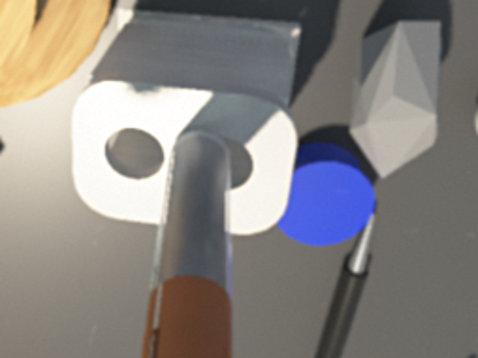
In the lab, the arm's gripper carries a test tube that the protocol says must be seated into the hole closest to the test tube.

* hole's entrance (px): (222, 164)
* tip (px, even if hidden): (199, 154)
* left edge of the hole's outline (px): (191, 158)
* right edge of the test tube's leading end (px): (226, 158)
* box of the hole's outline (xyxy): [190, 136, 254, 191]
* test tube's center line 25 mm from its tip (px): (196, 210)
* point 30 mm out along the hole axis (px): (211, 230)
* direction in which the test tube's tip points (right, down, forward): [0.01, -0.49, 0.87]
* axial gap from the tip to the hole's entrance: 0.9 mm
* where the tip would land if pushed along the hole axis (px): (200, 152)
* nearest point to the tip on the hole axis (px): (222, 166)
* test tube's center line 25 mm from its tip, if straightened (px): (187, 207)

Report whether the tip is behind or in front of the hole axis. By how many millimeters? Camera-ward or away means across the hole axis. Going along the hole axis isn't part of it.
2.5 mm in front

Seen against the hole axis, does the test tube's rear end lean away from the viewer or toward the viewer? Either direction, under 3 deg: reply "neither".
neither

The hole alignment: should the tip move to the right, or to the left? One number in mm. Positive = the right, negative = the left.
6.9

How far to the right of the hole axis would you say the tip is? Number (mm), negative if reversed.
-6.9

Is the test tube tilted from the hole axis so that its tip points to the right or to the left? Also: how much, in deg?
5 deg left
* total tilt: 5 deg
